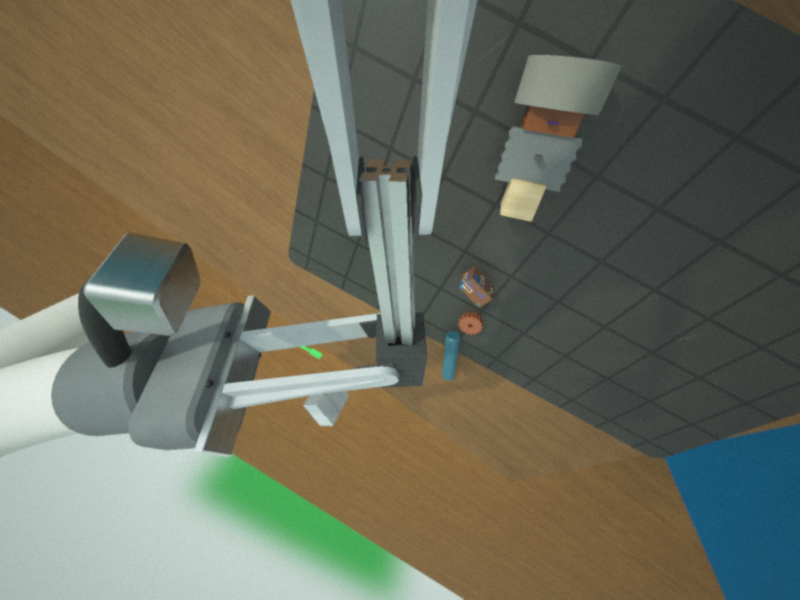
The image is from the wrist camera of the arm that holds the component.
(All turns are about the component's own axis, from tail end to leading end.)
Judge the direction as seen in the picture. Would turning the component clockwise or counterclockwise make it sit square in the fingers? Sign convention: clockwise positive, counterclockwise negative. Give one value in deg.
-11
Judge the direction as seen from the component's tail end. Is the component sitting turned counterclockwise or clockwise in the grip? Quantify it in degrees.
clockwise, 11 deg
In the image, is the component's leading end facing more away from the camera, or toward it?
away
